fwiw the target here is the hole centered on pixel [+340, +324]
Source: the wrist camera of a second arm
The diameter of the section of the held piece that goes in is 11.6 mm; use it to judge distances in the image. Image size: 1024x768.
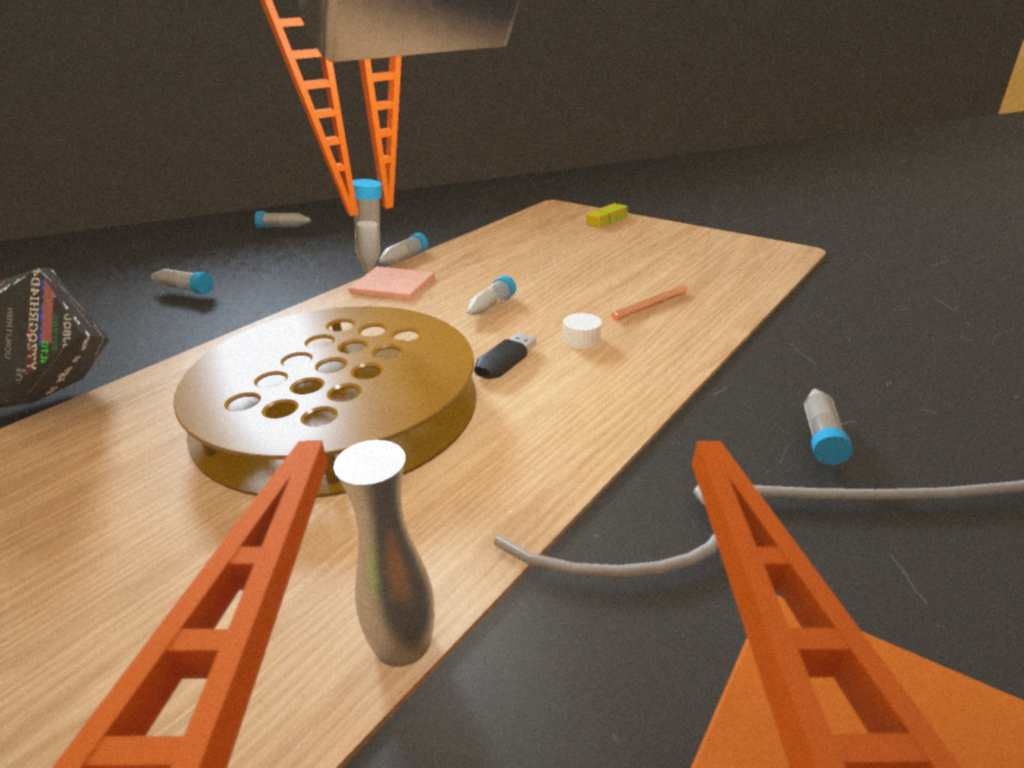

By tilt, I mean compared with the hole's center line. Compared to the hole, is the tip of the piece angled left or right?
Left.
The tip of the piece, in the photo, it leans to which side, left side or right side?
left
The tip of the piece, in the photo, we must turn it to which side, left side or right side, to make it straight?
right
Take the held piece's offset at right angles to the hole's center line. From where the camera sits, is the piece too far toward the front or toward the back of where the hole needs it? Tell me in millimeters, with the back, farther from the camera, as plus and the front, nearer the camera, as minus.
+4.3 mm
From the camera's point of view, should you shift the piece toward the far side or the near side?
The near side
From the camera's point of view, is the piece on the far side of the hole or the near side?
The far side
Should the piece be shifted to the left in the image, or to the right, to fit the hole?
It should be shifted to the left.
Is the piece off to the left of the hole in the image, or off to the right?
It's off to the right.
